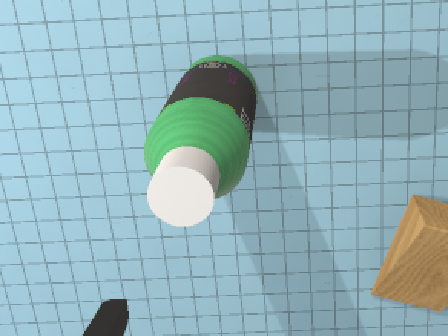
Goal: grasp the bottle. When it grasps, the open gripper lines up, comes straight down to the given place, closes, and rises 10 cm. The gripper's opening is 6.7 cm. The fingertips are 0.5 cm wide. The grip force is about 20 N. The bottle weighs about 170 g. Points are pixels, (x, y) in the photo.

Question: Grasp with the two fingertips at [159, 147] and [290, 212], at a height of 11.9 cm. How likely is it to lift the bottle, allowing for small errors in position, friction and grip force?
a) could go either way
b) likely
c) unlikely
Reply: a
